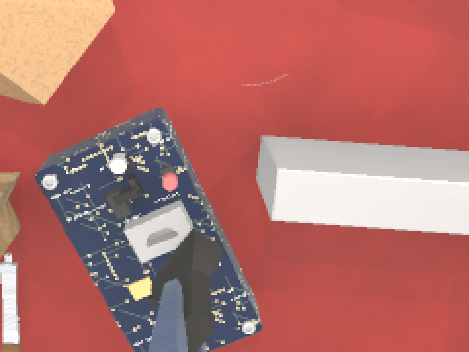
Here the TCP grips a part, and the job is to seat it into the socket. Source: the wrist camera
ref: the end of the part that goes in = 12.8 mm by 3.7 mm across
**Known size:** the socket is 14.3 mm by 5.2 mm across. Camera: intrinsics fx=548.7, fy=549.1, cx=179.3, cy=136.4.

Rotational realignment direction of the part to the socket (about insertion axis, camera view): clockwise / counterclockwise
clockwise
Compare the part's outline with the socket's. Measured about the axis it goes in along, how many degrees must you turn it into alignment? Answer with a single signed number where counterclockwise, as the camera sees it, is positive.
-30 degrees
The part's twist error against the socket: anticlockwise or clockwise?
The twist error is anticlockwise.
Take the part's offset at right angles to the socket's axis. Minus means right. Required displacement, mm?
10.4 mm
